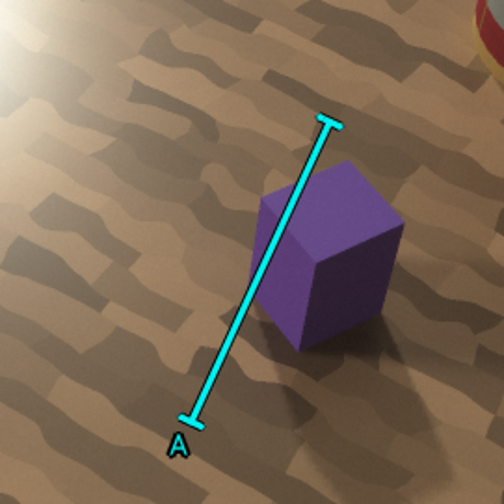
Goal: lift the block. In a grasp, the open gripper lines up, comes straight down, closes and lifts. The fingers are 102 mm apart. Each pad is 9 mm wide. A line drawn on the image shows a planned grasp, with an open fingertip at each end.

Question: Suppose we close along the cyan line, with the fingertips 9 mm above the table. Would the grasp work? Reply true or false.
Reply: false
